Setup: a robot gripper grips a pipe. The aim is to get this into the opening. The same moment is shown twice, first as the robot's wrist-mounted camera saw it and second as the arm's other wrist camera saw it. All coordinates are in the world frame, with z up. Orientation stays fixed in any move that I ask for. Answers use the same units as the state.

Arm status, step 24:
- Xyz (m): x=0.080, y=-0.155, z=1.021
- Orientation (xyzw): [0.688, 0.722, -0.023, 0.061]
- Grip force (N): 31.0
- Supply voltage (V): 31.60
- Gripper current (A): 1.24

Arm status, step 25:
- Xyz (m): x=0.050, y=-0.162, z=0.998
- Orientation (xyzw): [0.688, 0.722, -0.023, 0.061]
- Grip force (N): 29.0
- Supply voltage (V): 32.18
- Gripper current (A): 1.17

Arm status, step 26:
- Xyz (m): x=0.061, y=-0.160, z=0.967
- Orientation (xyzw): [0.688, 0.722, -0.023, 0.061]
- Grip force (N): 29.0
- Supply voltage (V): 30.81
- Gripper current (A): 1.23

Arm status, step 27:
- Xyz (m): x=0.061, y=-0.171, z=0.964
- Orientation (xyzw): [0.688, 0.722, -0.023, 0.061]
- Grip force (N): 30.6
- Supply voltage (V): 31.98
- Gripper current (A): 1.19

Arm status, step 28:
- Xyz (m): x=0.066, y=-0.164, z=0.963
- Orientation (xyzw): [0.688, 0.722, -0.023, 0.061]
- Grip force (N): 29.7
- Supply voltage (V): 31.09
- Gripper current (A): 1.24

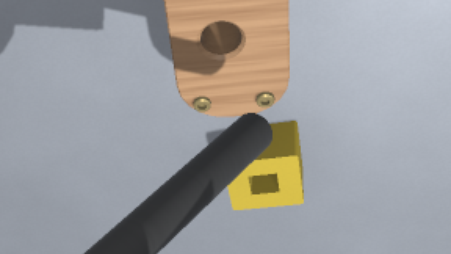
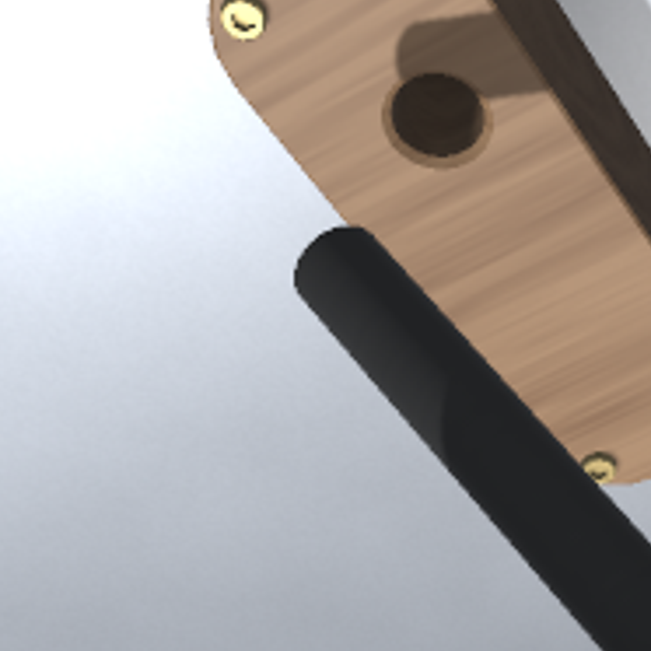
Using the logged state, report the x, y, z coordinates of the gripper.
x=0.066, y=-0.164, z=0.963
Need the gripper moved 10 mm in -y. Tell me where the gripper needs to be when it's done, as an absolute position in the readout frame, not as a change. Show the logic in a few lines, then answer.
Now at x=0.066, y=-0.164, z=0.963
Move by x=0.000, y=-0.010, z=0.000
x: 0.066 + 0.000 = 0.066
y: -0.164 - 0.010 = -0.174
z: 0.963 + 0.000 = 0.963
Answer: x=0.066, y=-0.174, z=0.963
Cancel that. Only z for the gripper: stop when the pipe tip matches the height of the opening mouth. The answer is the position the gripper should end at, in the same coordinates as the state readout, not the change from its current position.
x=0.066, y=-0.164, z=0.939
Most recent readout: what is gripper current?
1.24 A
